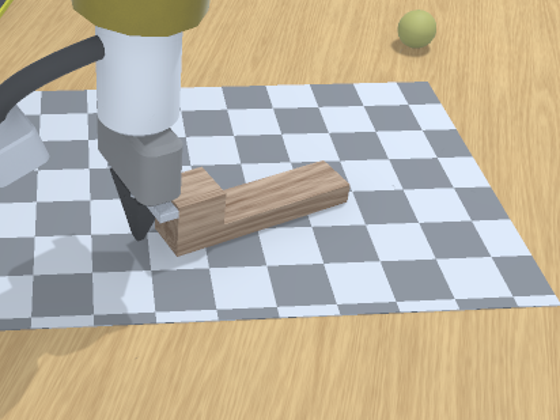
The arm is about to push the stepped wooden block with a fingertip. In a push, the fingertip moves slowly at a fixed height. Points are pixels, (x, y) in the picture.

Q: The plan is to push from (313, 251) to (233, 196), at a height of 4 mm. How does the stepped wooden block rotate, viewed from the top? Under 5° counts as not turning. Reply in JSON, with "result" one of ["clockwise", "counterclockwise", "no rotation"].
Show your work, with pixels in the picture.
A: In the picture, it goes mostly left.
The center of mass is at (235, 205). Projected to the push's height, it's at (234, 216).
The push's line passes above the center of mass.
Pushing left, above the center of mass, turns it counterclockwise.
Answer: {"result": "counterclockwise"}
